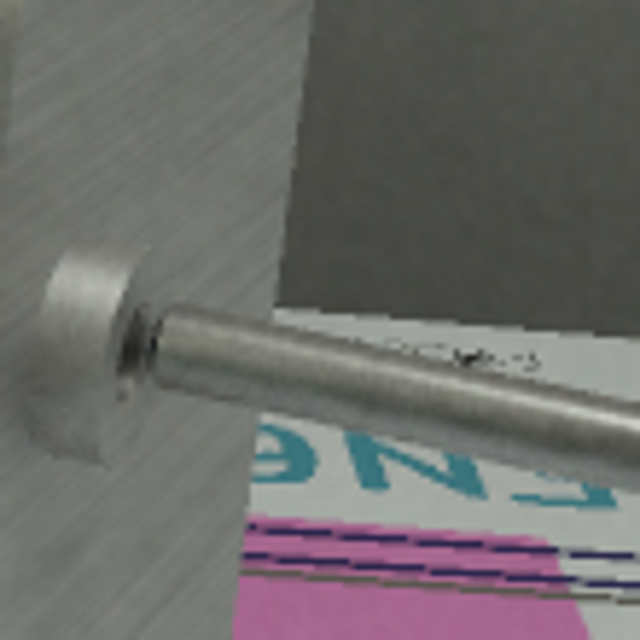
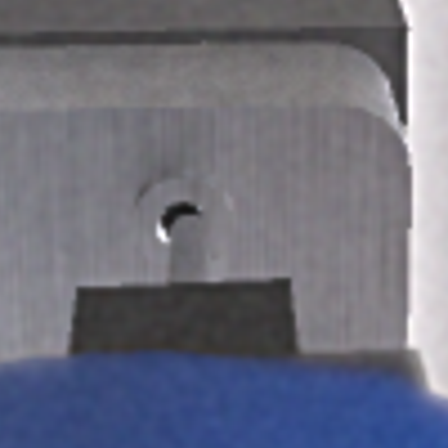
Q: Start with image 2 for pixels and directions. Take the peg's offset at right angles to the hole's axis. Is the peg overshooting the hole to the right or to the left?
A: right
